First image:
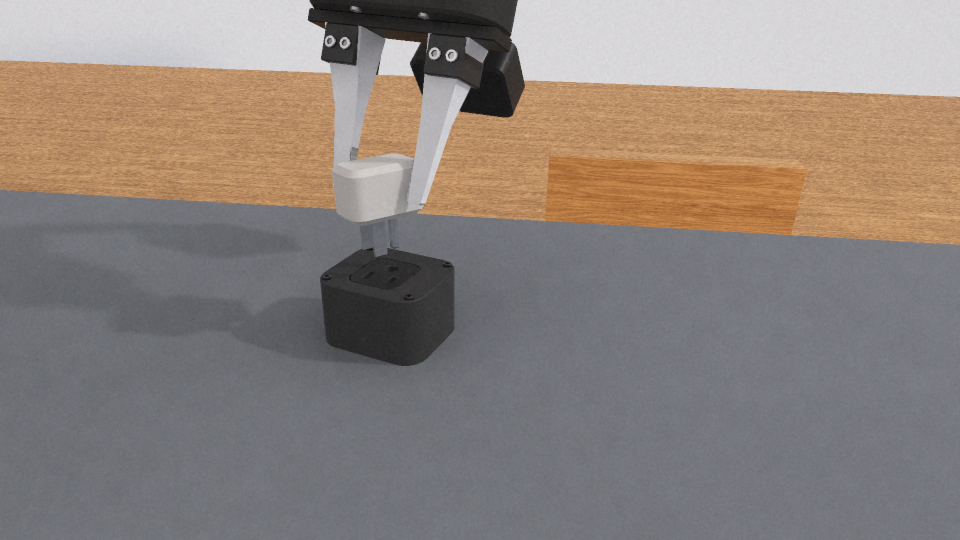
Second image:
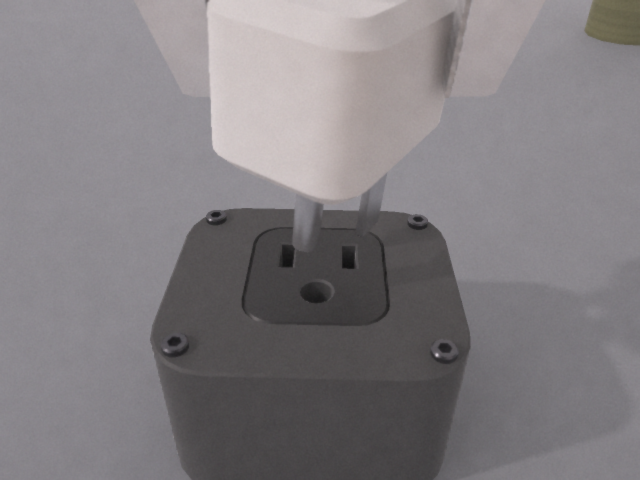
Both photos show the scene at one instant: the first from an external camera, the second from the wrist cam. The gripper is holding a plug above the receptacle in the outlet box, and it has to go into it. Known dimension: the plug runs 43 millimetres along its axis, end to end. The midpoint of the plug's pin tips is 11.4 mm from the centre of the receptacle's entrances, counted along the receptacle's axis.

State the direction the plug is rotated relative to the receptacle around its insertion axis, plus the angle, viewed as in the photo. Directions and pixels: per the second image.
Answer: clockwise, 30.2°

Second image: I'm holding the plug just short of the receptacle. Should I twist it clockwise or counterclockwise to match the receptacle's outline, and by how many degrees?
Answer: Counterclockwise, 30.2 degrees.

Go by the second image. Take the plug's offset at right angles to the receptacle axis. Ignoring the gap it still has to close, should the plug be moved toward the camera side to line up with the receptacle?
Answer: No

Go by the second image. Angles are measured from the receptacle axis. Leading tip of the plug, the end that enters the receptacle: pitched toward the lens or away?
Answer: Away

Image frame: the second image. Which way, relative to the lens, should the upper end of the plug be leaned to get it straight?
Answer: Away from the lens

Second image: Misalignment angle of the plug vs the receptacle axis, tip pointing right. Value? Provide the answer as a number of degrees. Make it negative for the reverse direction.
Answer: -4.5

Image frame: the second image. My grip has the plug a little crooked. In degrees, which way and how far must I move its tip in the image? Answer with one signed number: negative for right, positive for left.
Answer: -4.5°
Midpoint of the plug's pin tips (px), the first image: (384, 249)
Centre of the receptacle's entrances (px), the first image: (385, 273)
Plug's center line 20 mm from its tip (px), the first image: (380, 209)
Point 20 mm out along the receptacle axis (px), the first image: (383, 234)
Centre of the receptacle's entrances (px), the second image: (317, 270)
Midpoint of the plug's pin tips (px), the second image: (323, 229)
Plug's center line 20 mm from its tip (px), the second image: (334, 130)
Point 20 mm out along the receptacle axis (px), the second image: (317, 183)
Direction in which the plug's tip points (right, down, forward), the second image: [-0.09, 0.79, 0.61]
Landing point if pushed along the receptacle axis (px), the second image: (322, 277)
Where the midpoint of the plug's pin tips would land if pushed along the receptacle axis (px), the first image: (385, 271)
